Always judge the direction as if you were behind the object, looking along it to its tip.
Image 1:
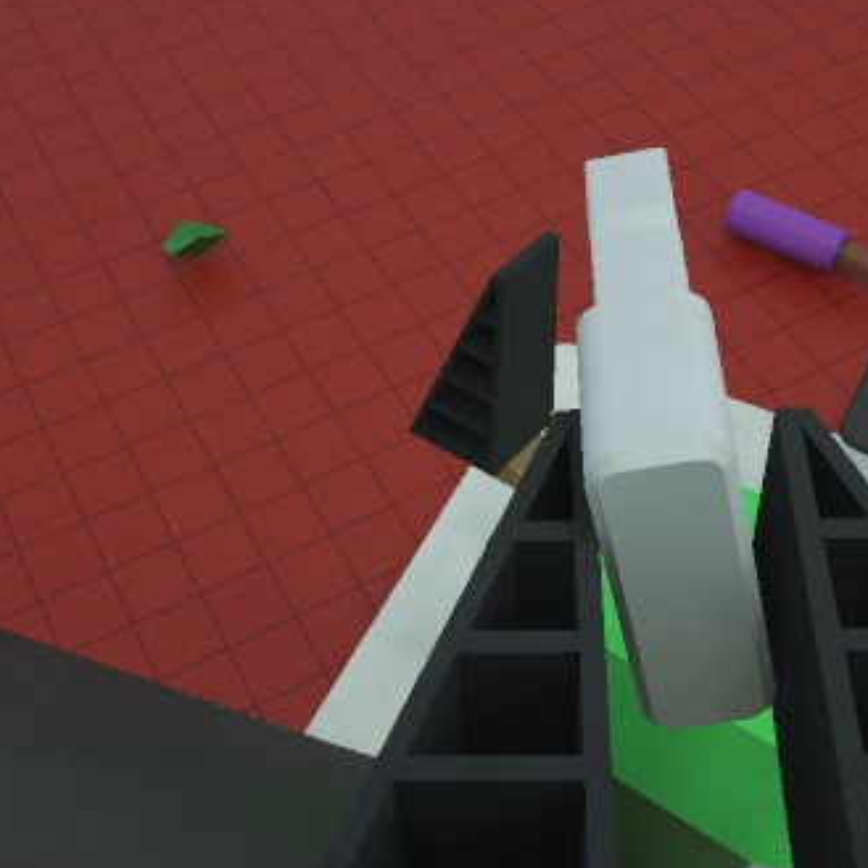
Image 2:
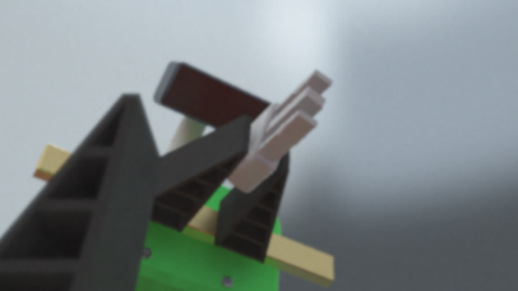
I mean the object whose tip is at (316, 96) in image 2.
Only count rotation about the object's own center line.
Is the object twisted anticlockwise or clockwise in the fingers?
Anticlockwise

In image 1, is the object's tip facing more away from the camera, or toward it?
Away

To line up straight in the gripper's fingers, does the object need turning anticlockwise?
No
